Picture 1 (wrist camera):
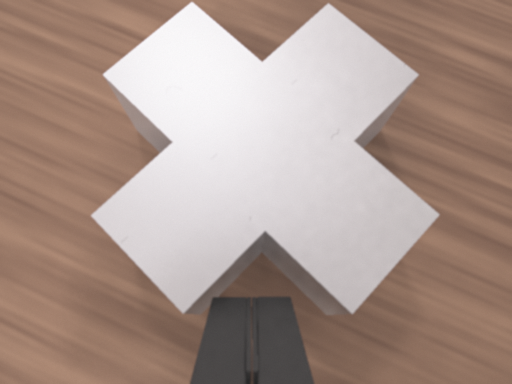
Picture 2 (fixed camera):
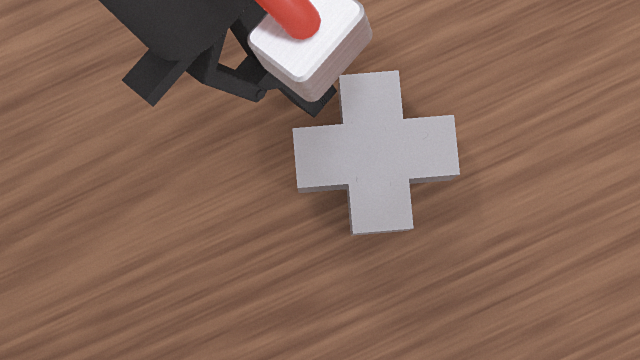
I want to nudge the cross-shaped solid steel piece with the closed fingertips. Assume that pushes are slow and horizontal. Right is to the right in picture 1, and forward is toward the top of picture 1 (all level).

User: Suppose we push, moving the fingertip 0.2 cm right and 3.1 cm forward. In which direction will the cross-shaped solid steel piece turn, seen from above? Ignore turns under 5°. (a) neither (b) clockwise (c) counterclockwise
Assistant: a
